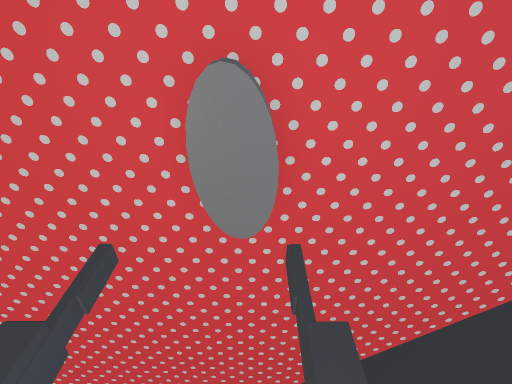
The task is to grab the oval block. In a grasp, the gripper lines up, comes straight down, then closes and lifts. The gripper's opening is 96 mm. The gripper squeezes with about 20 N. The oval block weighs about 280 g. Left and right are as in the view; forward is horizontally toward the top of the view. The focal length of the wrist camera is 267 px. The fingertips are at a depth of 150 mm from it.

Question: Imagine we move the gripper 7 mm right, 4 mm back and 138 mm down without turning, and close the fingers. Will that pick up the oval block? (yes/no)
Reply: yes

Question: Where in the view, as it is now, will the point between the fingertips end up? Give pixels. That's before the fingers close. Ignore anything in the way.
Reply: [232, 154]

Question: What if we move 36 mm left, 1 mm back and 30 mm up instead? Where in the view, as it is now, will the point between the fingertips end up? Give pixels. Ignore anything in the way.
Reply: [113, 300]

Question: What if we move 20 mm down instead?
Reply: [206, 229]
